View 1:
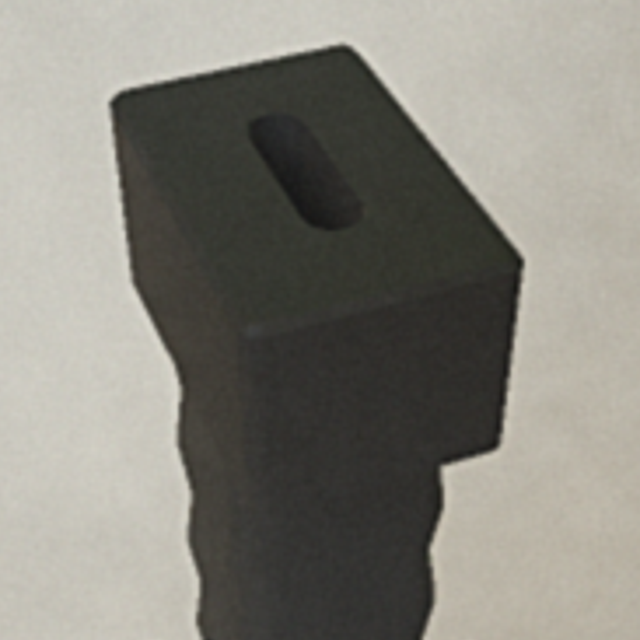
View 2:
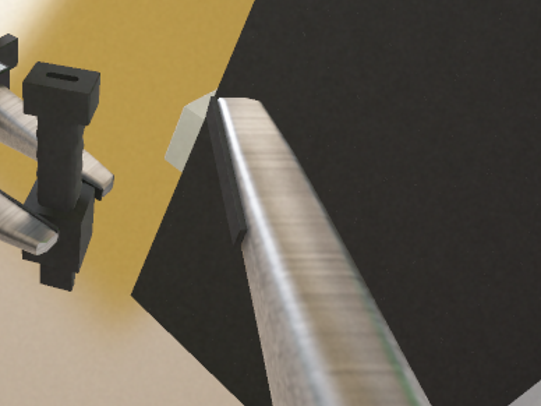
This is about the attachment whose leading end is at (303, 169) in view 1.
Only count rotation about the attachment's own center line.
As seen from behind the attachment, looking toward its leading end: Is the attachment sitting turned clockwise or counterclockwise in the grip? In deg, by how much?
Clockwise, 21°
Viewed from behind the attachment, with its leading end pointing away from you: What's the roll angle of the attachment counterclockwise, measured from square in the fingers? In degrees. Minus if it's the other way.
-21
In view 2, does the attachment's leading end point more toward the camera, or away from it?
Toward
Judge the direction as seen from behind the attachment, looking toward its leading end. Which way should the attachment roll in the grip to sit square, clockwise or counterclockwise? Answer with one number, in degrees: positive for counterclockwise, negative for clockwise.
21
